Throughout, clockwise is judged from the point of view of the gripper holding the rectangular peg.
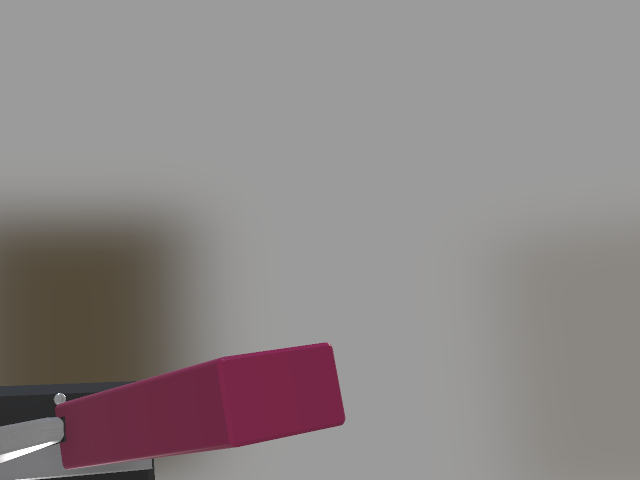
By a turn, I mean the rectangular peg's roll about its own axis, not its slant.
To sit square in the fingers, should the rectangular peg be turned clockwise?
No
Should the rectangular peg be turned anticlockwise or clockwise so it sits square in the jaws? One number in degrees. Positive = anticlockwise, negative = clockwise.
6
